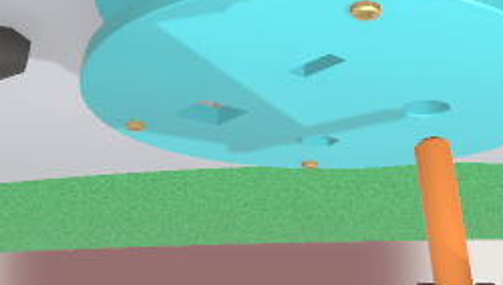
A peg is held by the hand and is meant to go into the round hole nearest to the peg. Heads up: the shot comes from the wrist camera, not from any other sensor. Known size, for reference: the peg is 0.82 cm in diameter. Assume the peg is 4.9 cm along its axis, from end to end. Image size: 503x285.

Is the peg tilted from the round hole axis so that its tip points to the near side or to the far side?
far side
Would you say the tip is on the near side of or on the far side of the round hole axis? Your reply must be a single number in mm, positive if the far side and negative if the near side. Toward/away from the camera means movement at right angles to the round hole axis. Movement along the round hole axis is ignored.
-1.7
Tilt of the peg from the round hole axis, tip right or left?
left
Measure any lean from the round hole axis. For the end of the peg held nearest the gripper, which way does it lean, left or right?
right
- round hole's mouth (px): (425, 108)
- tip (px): (431, 142)
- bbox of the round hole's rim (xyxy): [402, 100, 448, 116]
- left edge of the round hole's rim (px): (402, 109)
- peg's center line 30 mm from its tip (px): (451, 269)
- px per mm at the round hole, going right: 4.3
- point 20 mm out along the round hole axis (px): (428, 192)
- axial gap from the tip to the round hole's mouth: 8.8 mm
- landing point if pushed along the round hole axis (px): (430, 106)
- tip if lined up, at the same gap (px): (426, 144)
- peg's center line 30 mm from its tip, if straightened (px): (434, 274)
